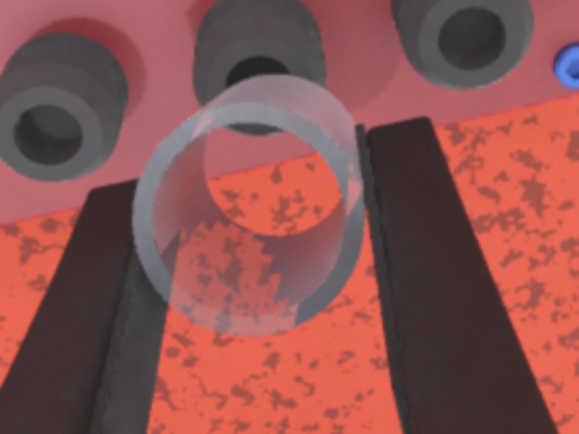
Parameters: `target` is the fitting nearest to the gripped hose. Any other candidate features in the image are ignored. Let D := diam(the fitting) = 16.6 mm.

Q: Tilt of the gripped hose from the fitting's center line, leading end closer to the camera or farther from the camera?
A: Farther

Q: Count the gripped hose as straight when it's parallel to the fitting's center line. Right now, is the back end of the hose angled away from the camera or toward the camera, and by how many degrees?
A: Toward the camera, 21 degrees

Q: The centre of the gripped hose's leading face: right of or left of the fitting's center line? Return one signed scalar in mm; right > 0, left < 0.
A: 1.7

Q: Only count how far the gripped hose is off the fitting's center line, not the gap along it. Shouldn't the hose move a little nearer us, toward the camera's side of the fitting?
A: Yes

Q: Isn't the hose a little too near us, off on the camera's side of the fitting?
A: No

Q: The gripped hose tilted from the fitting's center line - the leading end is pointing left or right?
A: Right

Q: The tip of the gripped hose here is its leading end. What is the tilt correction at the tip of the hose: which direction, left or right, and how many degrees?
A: Left, 5°

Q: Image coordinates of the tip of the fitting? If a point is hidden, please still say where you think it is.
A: [259, 87]

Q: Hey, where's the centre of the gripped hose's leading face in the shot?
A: [276, 162]

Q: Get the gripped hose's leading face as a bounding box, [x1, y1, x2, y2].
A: [189, 74, 364, 250]

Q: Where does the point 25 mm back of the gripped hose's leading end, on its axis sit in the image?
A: [254, 207]

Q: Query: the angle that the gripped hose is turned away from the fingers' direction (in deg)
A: 19 deg

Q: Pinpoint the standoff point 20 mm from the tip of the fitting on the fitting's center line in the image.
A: [261, 172]

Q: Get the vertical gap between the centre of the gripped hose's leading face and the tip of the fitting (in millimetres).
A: 7.5 mm

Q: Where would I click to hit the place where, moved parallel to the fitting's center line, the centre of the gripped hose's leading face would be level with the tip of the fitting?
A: [275, 131]
